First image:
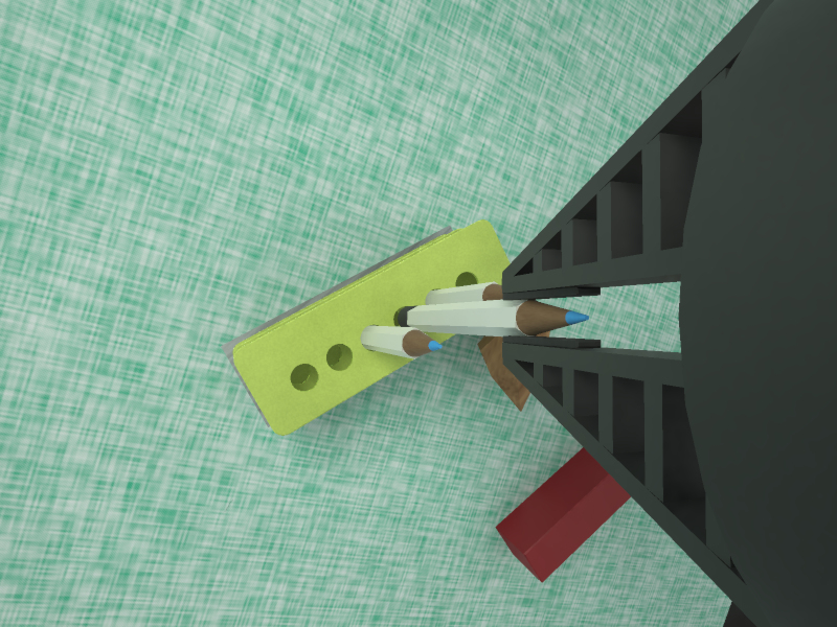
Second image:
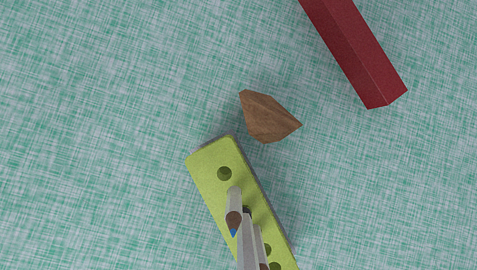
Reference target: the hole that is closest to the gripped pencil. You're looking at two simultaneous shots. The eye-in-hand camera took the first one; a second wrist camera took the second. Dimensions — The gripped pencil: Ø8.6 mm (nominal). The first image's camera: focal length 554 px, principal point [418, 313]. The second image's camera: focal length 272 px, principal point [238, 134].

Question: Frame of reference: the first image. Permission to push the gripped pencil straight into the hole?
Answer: Yes. It's lined up and straight, so guide it straight in.
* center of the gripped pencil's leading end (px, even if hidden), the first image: [408, 318]
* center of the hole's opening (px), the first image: [406, 319]
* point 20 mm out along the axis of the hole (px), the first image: [425, 319]
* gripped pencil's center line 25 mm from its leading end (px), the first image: [433, 318]
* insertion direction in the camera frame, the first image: [-0.32, 0.01, 0.95]
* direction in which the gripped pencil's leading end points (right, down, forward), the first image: [-0.32, 0.01, 0.95]
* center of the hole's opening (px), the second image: [244, 212]
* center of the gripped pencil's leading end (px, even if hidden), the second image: [244, 213]
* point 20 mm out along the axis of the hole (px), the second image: [245, 224]
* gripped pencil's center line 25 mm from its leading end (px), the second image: [245, 229]
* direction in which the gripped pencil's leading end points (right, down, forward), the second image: [-0.01, -0.04, 1.00]
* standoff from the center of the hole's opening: 2.4 mm
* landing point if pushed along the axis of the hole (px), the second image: [243, 212]
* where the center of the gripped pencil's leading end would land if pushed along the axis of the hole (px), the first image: [406, 318]
